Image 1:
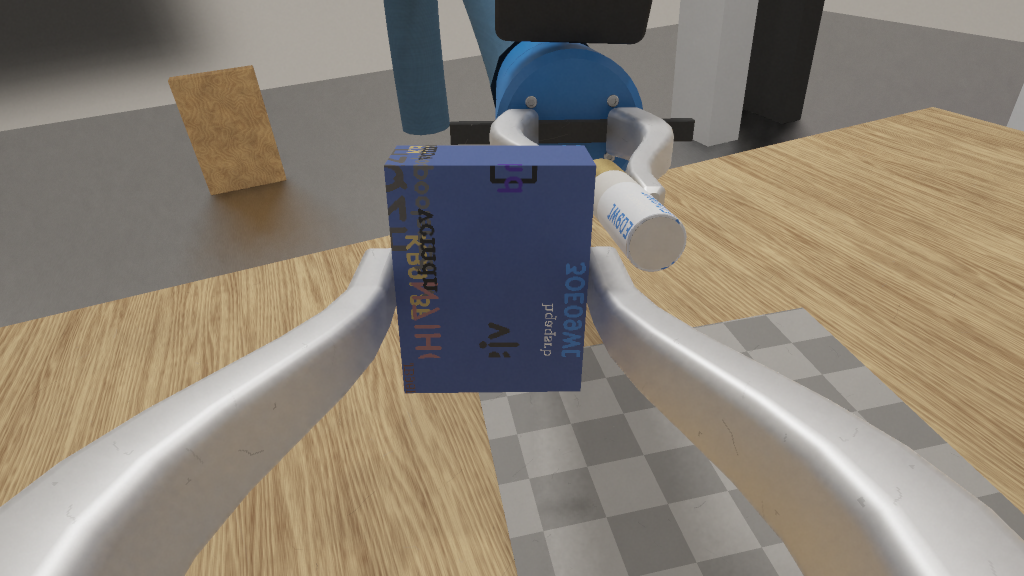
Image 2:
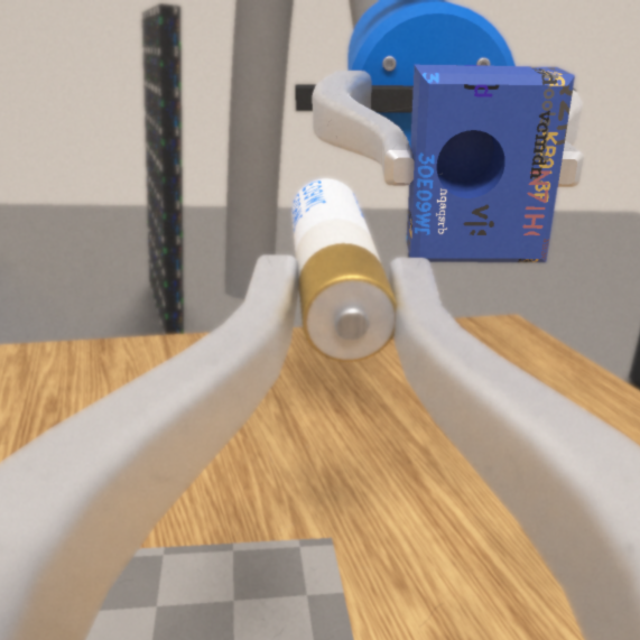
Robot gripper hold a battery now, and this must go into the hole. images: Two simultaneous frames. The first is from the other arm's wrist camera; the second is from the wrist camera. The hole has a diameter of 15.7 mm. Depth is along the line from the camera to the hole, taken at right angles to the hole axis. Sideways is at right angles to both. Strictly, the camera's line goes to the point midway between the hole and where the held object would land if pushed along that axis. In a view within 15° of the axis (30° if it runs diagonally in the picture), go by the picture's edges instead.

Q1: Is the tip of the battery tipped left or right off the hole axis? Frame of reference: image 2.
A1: Left
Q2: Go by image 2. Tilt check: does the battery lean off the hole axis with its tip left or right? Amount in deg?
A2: Left, 6 degrees
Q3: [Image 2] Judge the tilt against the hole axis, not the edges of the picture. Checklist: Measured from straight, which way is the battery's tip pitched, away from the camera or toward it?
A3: The tip is pitched 2° toward the camera.
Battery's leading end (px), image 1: (657, 243)
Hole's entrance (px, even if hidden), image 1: (514, 241)
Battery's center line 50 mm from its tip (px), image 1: (598, 181)
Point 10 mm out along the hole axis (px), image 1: (513, 223)
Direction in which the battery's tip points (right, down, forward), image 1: [0.13, 0.44, -0.89]
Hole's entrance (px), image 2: (470, 165)
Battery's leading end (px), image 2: (325, 211)
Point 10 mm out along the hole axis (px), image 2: (478, 177)
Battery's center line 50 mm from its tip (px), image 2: (351, 321)
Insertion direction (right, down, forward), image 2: [-0.03, -0.47, 0.88]
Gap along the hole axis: 14.2 mm
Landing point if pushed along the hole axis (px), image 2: (327, 191)
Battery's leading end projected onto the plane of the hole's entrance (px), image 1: (674, 270)
